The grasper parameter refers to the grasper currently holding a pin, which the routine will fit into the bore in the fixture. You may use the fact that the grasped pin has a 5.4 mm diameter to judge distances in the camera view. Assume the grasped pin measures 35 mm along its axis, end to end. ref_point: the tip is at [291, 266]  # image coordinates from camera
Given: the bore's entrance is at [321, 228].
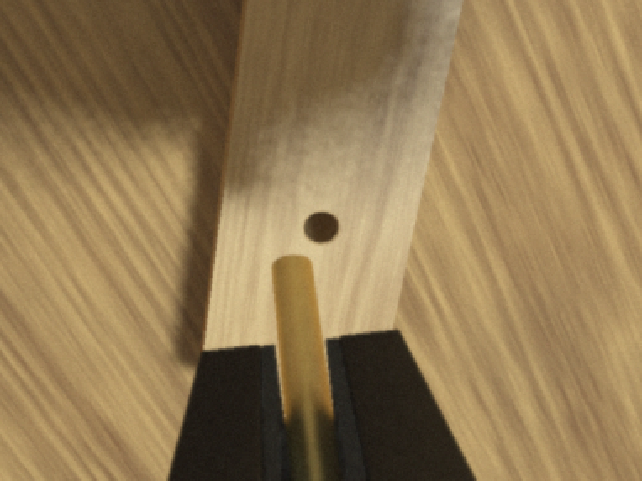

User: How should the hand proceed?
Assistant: Tilt the pin's back end 23.1 degrees toward the camera, pivoting on its tip. Move the pin 5.5 mm right and 19.4 mm away from the camera. Then push it straight in.
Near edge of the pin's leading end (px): [289, 254]
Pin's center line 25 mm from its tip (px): [314, 464]
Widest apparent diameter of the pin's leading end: 41 px
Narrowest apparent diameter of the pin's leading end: 24 px
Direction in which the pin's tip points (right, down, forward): [-0.06, -0.66, 0.75]

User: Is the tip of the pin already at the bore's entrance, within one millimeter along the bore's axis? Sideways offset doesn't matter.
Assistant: No
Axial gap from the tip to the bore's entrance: 42.0 mm
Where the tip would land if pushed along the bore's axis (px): [277, 140]
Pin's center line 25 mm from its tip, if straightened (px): [306, 404]
